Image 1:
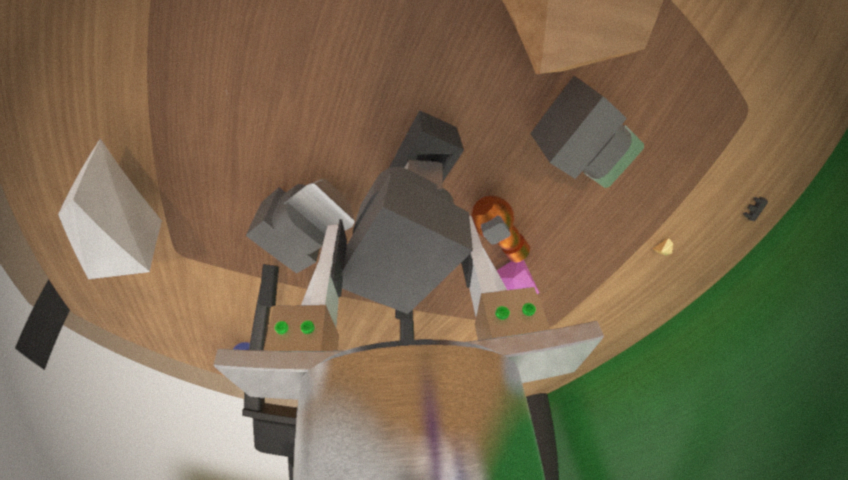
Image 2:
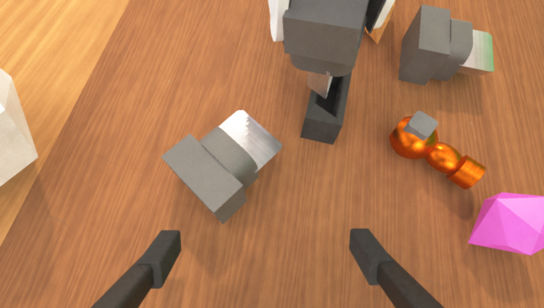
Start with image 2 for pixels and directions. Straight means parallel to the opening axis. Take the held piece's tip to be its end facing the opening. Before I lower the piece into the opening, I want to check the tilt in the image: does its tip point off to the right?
Yes
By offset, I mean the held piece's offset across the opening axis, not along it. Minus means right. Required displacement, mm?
-7.3 mm
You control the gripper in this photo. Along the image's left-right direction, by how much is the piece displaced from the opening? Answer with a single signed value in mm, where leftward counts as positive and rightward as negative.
+7.3 mm
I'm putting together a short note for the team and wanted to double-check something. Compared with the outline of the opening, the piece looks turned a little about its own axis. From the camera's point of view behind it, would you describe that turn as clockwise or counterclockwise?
Clockwise
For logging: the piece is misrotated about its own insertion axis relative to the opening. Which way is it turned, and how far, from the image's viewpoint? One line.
clockwise 4.1 degrees
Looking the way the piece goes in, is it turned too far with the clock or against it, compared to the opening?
With it
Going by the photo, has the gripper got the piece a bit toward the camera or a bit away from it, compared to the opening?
A bit away from the camera, 1.3 mm.
